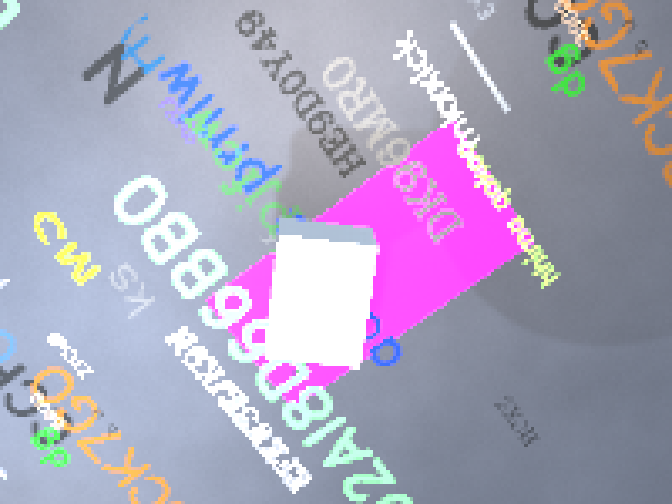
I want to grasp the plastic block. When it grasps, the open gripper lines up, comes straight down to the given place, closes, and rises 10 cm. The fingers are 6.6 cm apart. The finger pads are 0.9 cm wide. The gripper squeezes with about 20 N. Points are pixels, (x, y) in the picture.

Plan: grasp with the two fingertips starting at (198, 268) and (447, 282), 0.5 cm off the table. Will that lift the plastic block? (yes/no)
yes
